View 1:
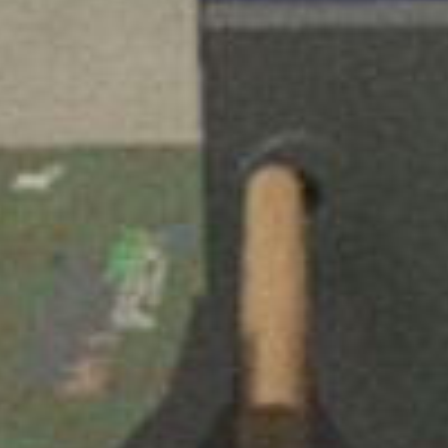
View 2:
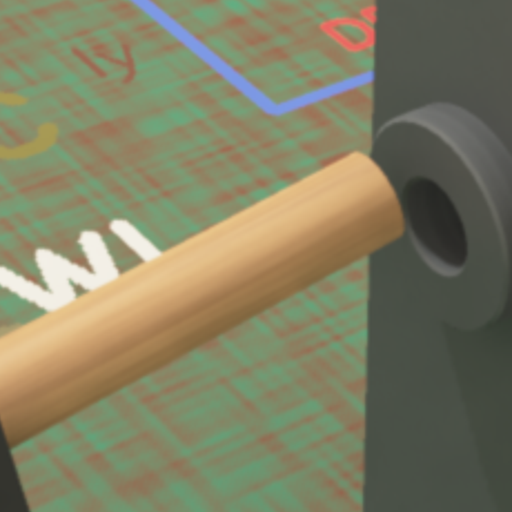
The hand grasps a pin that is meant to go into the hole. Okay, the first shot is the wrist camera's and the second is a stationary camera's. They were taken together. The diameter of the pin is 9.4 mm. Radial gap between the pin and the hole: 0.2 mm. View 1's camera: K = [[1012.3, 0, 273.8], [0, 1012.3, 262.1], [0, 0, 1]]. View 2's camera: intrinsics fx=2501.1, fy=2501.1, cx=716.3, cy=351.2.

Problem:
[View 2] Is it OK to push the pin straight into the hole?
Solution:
No. Swing the pin's rear end 5° up in the image and 8° toward the camera, pivoting on its tip. Shift the pin 5 mm down in the image and 1 mm toward the camera. Then slide it straight in.
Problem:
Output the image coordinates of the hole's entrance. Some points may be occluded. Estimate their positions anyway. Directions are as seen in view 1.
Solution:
(297, 198)
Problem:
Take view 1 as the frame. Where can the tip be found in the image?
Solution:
(274, 191)
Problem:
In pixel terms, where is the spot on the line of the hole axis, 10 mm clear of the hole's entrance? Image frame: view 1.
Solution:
(300, 217)
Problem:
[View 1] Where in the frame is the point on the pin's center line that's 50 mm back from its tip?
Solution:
(274, 368)
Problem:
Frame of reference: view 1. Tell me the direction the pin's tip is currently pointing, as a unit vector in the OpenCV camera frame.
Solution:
[0.00, -0.54, 0.84]
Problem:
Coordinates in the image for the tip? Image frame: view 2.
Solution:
(376, 195)
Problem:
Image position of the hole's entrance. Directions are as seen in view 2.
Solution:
(434, 226)
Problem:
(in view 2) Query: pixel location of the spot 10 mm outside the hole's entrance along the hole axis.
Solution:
(352, 261)
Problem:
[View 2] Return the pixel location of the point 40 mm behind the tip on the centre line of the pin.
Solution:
(17, 387)
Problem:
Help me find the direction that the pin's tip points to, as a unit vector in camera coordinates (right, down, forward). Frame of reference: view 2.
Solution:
[0.77, -0.47, 0.44]
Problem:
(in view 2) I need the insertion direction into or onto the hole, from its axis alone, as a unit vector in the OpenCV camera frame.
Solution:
[0.73, -0.37, 0.58]
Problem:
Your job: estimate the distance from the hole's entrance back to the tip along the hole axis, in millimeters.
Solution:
4 mm
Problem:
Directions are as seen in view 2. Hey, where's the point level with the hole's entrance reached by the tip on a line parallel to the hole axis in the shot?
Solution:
(408, 182)
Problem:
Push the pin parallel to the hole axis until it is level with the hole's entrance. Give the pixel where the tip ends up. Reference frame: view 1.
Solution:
(273, 184)
